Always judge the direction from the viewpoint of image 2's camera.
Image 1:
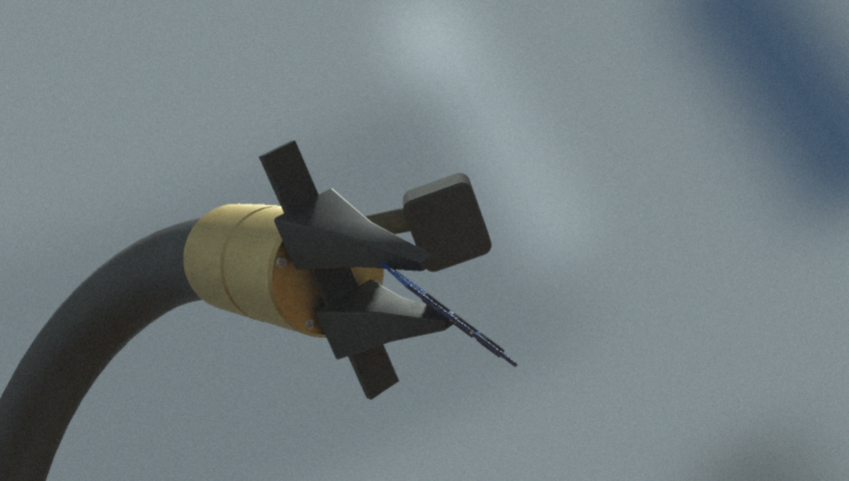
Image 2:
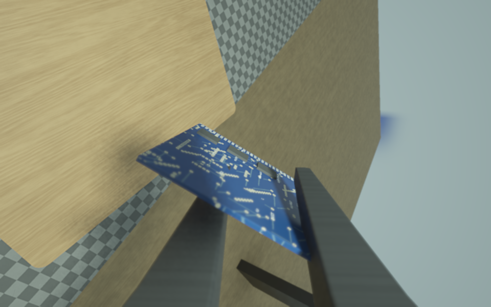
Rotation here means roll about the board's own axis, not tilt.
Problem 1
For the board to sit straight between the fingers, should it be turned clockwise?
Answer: No
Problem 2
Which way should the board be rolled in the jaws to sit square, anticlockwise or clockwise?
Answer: Anticlockwise
